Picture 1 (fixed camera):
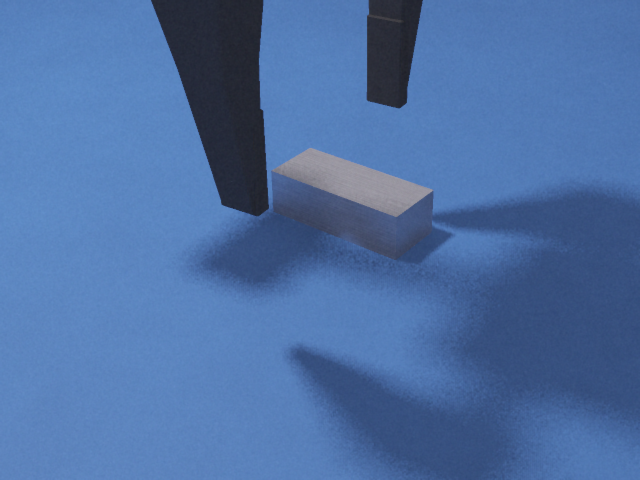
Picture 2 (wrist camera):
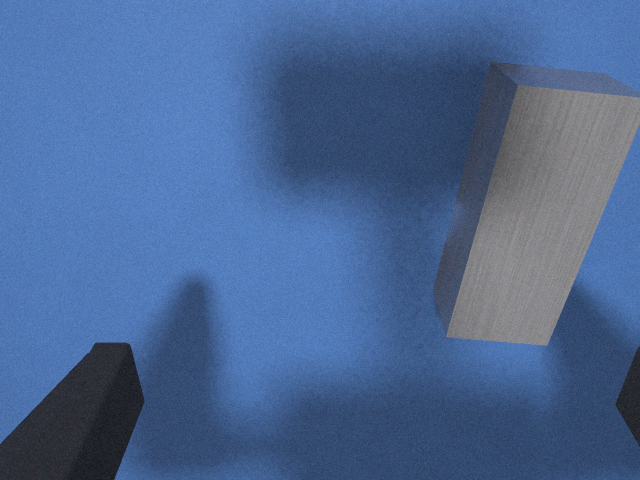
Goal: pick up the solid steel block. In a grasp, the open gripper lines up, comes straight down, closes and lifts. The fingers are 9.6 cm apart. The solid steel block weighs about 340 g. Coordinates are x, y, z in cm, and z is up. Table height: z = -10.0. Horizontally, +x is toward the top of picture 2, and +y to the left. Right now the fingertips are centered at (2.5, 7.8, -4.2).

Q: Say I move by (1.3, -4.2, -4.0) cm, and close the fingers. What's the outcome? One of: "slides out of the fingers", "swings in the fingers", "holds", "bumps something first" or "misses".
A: holds

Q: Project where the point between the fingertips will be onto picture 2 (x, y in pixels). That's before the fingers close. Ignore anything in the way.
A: (540, 220)

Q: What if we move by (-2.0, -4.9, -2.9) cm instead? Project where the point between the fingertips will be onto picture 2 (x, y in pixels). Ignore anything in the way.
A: (554, 352)

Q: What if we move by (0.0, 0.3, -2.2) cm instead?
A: (358, 304)

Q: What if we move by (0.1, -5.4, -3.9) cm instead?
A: (577, 266)

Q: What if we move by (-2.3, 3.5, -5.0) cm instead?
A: (246, 308)

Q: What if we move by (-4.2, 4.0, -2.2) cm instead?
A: (218, 427)

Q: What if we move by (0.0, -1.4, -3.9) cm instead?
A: (420, 264)

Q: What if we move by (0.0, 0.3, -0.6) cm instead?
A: (363, 352)
